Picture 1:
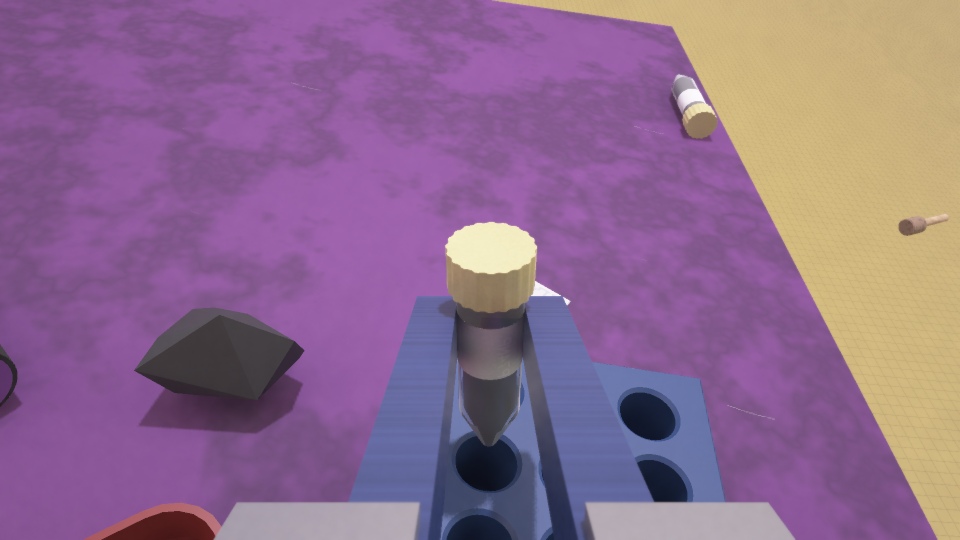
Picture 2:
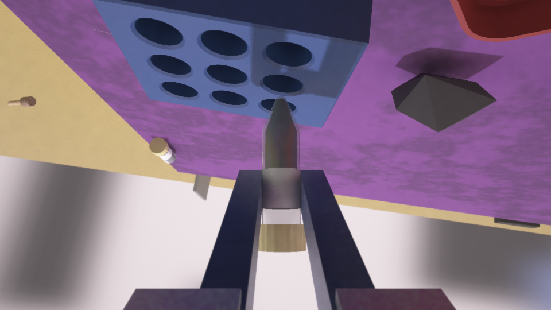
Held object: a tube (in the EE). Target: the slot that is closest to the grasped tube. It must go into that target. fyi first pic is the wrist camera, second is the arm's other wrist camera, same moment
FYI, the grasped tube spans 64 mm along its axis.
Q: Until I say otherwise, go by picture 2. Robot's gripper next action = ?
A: Swing the tube's rear end 9 degrees to the left and 6 degrees nearer to the camera, pivoting on its tip. Move the tube 4 mm nearer to the camera. Then push it straight in.
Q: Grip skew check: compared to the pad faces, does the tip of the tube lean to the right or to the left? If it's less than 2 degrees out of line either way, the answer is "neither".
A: neither
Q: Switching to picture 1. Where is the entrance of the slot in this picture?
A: (487, 460)
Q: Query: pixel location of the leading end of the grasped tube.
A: (488, 440)
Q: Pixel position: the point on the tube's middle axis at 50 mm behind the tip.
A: (490, 297)
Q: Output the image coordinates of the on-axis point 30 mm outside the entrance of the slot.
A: (506, 393)
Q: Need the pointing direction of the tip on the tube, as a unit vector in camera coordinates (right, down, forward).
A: [0.00, 0.80, 0.59]
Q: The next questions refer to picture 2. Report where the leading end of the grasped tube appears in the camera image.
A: (281, 97)
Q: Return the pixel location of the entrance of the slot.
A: (282, 86)
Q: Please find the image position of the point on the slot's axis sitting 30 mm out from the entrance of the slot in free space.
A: (271, 153)
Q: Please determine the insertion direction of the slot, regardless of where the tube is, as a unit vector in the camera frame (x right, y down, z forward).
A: [0.15, -0.95, 0.28]
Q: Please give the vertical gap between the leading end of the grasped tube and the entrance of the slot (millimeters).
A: 4 mm
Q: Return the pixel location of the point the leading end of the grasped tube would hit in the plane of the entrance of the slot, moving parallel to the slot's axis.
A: (282, 89)
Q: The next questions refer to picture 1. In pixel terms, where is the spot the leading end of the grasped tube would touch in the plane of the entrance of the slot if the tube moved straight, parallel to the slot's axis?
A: (486, 448)
